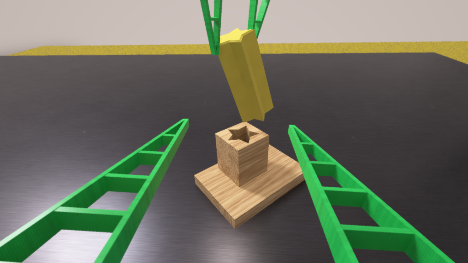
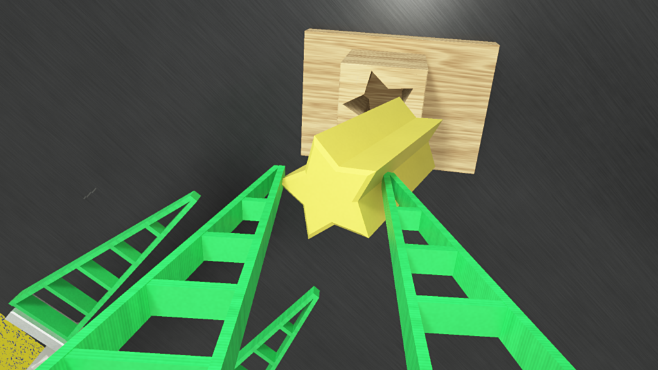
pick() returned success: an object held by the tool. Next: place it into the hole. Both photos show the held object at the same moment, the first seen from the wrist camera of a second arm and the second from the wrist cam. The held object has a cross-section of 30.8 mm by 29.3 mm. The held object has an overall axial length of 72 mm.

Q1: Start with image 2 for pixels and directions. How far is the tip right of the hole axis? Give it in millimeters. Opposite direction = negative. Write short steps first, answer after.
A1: Tip at (407, 136), hole at (379, 107)
Gap along the axis ≈ 19.8 mm
Pushed straight in, it lands at (407, 122)
Its miss has a component of 29.7 px right
Scale that way ≈ 2.31 px/mm
Offset = 29.7 / 2.31 = 12.9 mm
Final answer: 12.9
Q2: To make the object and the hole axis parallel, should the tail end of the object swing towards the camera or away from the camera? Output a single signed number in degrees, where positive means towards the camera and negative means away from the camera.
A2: -3
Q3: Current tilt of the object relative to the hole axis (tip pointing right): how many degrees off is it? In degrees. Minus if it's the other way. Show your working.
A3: Tip at (407, 136)
50 mm back along its center line: (357, 172)
If it were straight, that would be at (406, 188)
The difference has a component of 50.1 px left
At about 3.3 px/mm, that's 50.1 / 3.3 = 15.2 mm
Its tail end leans asin(15.2 / 50) = 18° that way, so its tip points right
Final answer: 18
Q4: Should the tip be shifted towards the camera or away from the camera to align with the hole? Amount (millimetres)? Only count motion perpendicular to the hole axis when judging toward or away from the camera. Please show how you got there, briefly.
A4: Image 2: tip at (407, 136), hole at (379, 107)
Image 1: tip at (256, 113), hole at (241, 134)
Let g be the gap along the axis, d the offset away from image 2's camera, and s the offset to the right in image 2
s ≈ 12.9 mm
In image 2 it looks 8.7 mm out along the axis: 0.26 g + 0.96 d - 0.12 s = 8.7
In image 1 it looks 18.7 mm out along the axis: 0.84 g - 0.43 d + 0.33 s = 18.7
Solving: g = 19.9 mm, d = 5.3 mm
Final answer: towards, 5.3 mm
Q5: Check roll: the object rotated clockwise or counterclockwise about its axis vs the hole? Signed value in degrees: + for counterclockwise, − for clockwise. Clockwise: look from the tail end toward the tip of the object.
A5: 0
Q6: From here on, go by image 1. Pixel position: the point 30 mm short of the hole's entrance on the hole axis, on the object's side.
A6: (241, 105)
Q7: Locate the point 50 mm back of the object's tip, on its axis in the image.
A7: (240, 63)
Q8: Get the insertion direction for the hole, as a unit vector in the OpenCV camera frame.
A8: [0.03, 0.85, 0.52]
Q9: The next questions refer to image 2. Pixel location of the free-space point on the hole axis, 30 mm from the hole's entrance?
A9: (374, 127)
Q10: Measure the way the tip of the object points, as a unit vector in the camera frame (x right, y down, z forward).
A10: [0.45, -0.31, 0.84]
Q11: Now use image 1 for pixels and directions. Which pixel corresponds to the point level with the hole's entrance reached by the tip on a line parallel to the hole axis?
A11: (255, 131)
